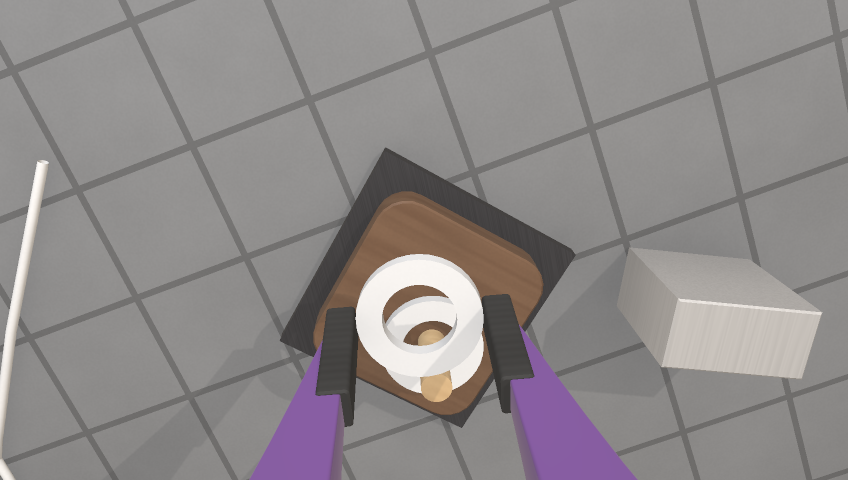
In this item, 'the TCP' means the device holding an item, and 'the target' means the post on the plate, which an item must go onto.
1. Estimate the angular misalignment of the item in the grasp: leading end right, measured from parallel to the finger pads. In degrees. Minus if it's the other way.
3

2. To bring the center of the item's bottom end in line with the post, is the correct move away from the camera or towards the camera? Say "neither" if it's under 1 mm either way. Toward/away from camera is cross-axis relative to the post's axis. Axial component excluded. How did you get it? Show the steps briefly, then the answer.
Leading end at (419,312), post at (436,388)
Gap along the axis ≈ 8.9 mm
Pushed straight on, it lands at (418,298)
Its miss has a component of 90.6 px towards the camera
Scale that way ≈ 3.36 px/mm
Offset = 90.6 / 3.36 = 27.0 mm
Answer: away
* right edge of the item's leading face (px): (482,307)
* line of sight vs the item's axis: 24°
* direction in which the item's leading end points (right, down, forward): [0.02, -0.31, 0.95]
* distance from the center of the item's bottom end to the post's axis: 27.1 mm
